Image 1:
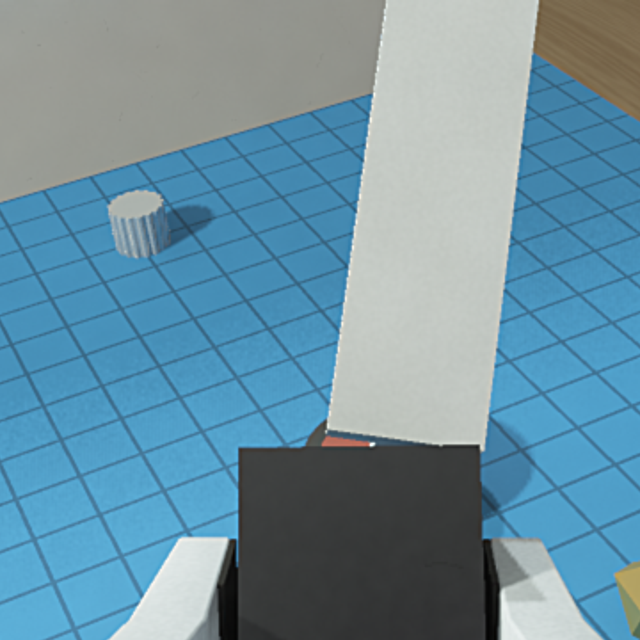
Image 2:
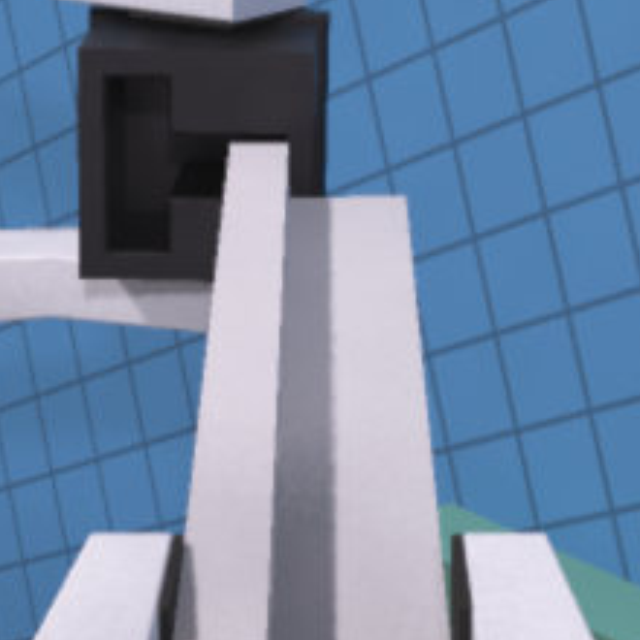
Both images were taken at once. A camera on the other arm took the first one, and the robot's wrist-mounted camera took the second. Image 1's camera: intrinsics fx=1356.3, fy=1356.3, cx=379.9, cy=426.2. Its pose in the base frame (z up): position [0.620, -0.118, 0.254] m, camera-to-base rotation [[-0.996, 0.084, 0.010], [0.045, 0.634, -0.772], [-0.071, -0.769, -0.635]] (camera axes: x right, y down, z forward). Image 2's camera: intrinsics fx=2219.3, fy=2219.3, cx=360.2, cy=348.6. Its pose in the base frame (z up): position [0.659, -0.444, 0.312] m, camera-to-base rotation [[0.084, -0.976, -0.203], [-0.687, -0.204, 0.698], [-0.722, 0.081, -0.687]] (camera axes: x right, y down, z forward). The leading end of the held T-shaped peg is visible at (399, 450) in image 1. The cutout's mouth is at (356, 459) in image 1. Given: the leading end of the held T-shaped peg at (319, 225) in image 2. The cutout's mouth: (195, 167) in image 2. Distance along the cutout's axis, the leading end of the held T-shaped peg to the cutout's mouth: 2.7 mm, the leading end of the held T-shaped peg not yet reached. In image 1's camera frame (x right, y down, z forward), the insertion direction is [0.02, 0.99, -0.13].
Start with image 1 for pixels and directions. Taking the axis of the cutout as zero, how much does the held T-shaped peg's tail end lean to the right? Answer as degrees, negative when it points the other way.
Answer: +8.5
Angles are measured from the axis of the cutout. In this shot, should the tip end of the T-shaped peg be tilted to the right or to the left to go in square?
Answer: It should be tilted to the right.
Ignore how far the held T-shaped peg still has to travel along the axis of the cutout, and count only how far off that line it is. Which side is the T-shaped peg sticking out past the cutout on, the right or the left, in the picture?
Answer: right
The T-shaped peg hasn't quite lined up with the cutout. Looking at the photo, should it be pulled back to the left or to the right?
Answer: It should be pulled back to the left.
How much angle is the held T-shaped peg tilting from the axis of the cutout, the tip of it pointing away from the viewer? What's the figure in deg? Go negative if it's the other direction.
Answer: -1.2
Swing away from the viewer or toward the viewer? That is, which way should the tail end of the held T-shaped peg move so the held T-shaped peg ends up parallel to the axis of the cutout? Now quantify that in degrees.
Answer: Toward, 1.2 degrees
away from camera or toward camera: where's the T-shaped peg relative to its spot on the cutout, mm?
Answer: away from camera, 15.0 mm
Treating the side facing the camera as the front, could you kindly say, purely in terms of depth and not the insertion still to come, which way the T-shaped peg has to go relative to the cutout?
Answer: Toward the front
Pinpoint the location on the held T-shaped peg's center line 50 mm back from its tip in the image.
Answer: (445, 99)
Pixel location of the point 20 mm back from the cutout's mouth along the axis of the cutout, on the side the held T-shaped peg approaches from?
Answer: (354, 300)
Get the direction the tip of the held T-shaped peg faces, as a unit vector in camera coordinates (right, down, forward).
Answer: [-0.13, 0.98, -0.15]
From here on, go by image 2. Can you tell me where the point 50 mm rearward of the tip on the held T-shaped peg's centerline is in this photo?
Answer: (318, 410)
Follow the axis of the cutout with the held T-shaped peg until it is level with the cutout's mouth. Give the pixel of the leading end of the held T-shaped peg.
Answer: (319, 220)
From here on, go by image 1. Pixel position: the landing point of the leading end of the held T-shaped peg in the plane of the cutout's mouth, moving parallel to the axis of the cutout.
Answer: (399, 470)
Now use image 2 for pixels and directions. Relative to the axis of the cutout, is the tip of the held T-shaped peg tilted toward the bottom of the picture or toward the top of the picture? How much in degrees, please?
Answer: Up, 8.6 degrees
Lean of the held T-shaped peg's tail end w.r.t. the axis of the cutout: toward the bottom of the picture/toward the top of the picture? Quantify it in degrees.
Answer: Down, 8.6 degrees
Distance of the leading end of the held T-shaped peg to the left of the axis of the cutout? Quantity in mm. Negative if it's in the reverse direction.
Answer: -14.6
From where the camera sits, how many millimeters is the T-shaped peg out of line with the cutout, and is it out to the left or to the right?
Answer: 14.6 mm, to the right
